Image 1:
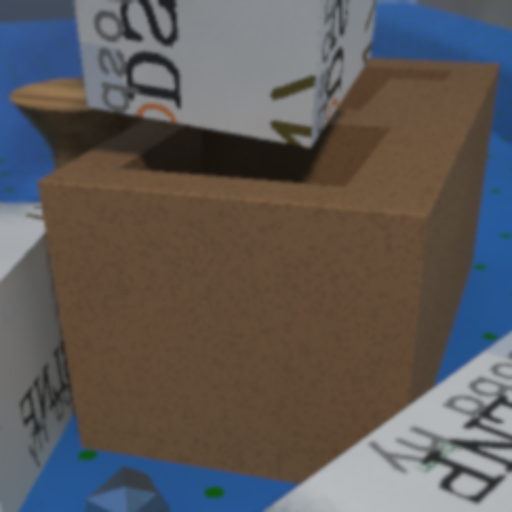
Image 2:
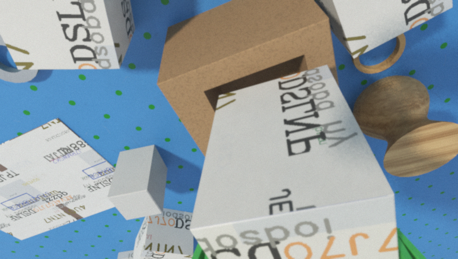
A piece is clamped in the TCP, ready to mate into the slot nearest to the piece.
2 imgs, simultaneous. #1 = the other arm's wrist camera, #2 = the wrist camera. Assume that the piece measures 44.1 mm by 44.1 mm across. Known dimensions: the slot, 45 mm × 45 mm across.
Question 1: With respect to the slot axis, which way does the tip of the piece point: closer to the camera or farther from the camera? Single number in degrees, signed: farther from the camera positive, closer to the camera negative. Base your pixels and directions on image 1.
+11
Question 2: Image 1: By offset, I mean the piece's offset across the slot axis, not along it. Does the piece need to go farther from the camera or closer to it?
Closer to the camera, by 1.8 mm.
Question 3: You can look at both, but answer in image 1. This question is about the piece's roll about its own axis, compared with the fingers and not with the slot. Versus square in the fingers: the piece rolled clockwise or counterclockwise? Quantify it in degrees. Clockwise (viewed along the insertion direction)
17° counterclockwise
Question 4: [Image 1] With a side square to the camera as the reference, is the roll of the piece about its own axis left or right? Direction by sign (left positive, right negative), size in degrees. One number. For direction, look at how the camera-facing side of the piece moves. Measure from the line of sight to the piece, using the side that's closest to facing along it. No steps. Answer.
+20
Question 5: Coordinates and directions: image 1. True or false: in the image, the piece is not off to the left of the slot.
False
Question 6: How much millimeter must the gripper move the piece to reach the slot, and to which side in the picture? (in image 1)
5.3 mm to the right
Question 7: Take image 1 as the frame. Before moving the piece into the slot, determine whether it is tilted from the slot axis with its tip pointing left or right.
Left
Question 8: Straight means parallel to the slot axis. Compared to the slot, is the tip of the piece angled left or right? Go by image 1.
Left.
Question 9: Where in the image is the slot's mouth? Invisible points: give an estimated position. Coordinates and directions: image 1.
[264, 146]
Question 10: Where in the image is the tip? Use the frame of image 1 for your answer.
[236, 82]
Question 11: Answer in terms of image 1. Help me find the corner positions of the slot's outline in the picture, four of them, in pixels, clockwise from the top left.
[118, 168], [201, 115], [391, 127], [345, 187]
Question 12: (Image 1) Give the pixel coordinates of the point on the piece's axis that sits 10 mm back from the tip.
[237, 28]
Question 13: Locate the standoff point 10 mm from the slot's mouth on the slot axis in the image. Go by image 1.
[263, 94]
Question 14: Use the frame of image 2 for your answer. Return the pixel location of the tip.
[283, 124]
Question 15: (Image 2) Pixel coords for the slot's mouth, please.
[266, 111]
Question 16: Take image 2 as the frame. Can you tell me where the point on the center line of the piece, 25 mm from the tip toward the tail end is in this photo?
[289, 162]
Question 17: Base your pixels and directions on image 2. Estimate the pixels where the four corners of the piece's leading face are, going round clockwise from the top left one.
[219, 95], [326, 64], [342, 151], [250, 171]
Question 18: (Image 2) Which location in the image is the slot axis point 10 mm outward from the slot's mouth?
[270, 125]
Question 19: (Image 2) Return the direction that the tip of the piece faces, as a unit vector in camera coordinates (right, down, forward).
[0.07, -0.56, 0.82]
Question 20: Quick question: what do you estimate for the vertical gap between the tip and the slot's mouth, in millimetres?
12.0
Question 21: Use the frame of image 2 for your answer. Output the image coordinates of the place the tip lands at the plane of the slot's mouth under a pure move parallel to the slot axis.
[278, 107]
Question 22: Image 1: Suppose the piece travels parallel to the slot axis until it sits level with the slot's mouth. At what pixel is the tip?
[238, 144]
